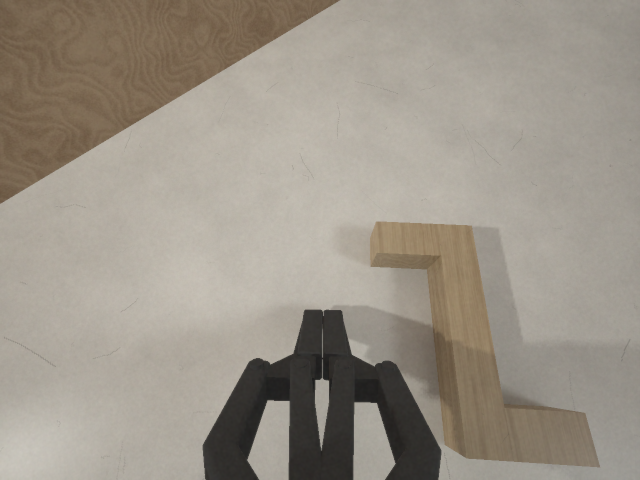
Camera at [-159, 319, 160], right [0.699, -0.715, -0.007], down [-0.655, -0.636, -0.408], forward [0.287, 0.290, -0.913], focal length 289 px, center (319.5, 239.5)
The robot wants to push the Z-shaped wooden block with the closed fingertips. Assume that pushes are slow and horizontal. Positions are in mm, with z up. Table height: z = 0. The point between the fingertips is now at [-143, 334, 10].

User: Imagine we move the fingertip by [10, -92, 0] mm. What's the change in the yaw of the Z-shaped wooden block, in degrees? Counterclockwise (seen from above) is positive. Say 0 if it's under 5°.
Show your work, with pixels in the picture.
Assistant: The push goes from [322, 320] to [496, 460].
In the picture, it goes mostly right.
The center of mass is at [459, 327].
The push's line passes below the center of mass.
Pushing right, below the center of mass, turns it counterclockwise.
Answer: 19

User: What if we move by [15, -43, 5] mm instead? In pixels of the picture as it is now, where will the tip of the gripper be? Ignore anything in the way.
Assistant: [413, 361]

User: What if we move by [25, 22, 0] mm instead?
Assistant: [325, 258]
